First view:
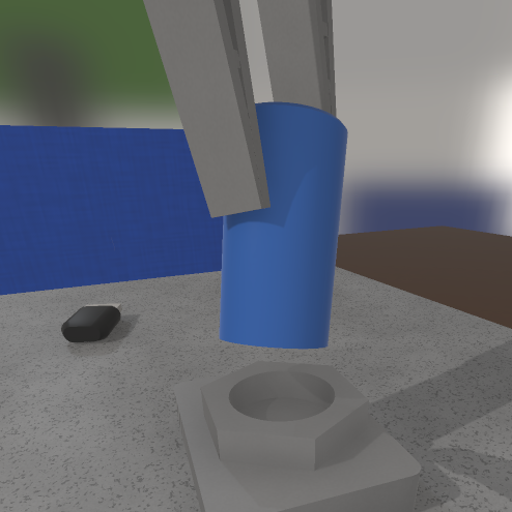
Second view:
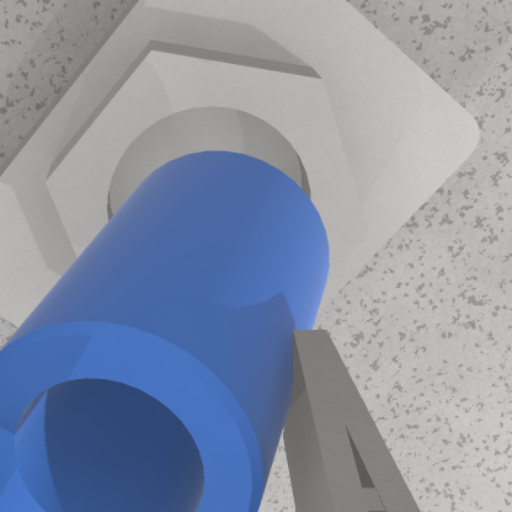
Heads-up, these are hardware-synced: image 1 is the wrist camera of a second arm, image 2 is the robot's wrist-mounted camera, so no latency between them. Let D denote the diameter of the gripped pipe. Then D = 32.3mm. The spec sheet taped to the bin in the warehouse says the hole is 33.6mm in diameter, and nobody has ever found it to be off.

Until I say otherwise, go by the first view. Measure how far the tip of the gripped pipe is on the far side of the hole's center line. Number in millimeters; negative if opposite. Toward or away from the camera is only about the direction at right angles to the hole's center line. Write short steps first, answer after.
The first view: leading end at (273, 341), hole at (282, 393)
The second view: leading end at (221, 254), hole at (209, 208)
Let g be the gap along the axis, d the offset away from the first view's camera, and s the offset to the right in the first view
s ≈ -2.0 mm
In the first view it looks 15.6 mm out along the axis: 0.88 g + 0.47 d = 15.6
In the second view it looks 0.5 mm across the axis (right is positive): -0.94 d - 0.35 s = 0.5
Solving: g = 17.6 mm, d = 0.2 mm
So: 0.2
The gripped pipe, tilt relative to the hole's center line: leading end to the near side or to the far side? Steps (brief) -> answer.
If it were straight, the gripped pipe would be seen about 69° from end-on
It's seen about 84° from end-on
Its back end leans 84 - 69 = 15° to the far side, so its leading end points to the near side
So: near side
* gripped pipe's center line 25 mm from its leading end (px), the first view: (279, 253)
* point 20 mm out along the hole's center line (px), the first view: (280, 333)
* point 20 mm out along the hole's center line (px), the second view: (216, 248)
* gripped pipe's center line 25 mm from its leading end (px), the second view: (181, 328)
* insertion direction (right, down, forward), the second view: [0.00, -0.40, 0.92]
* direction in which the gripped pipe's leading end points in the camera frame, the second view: [0.27, -0.44, 0.85]
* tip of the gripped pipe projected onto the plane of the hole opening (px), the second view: (214, 219)
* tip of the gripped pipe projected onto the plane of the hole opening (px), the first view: (275, 393)
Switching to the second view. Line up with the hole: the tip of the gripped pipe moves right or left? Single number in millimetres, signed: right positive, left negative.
-0.5
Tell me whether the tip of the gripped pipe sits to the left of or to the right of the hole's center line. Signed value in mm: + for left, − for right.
-0.5
